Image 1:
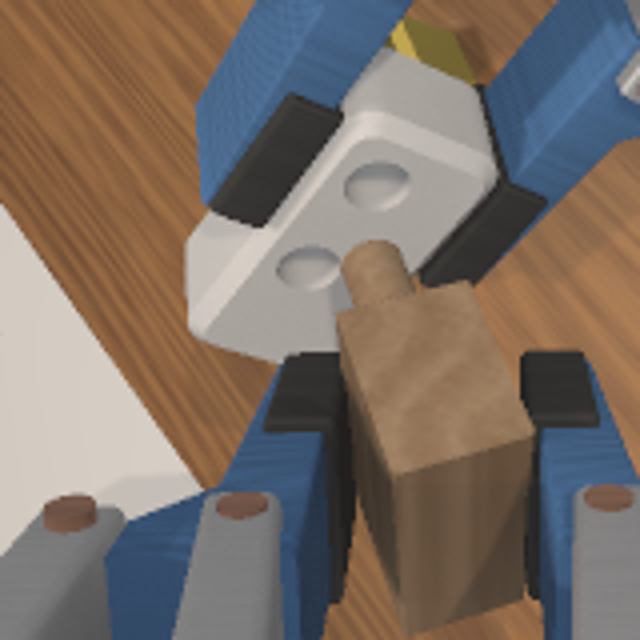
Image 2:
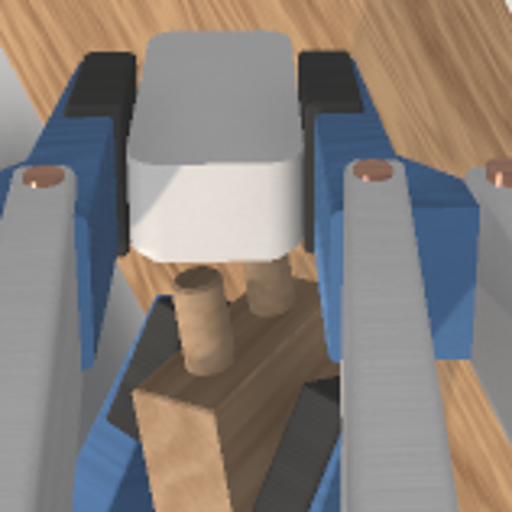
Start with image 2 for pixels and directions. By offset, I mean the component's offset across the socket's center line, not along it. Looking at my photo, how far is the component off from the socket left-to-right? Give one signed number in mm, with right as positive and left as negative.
+5 mm

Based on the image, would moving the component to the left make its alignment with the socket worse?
No

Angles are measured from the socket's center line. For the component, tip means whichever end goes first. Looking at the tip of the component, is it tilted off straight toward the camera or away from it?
Away

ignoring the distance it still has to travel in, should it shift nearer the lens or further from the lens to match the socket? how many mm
nearer the lens, 2 mm

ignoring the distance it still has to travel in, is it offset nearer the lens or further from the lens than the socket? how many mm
further from the lens, 2 mm

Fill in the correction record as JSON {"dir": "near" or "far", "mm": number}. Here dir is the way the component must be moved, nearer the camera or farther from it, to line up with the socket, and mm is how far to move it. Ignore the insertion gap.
{"dir": "near", "mm": 2}

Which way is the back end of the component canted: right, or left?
It's canted right.
